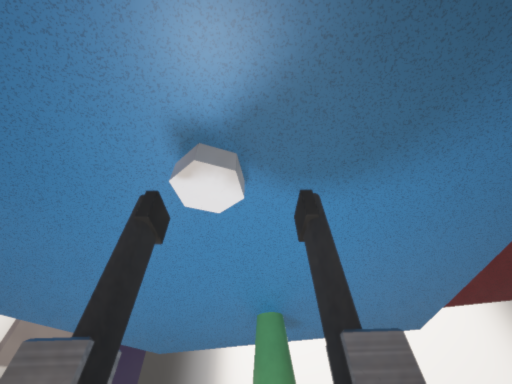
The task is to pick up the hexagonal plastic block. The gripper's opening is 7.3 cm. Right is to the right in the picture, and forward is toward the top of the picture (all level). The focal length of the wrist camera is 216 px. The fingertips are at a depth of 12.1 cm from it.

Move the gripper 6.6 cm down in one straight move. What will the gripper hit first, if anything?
The hexagonal plastic block

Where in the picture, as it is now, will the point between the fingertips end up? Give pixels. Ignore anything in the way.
[235, 140]

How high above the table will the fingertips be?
-1.3 cm

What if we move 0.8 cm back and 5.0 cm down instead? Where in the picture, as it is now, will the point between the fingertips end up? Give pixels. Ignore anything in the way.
[235, 160]

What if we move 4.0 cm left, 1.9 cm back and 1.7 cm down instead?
[174, 205]
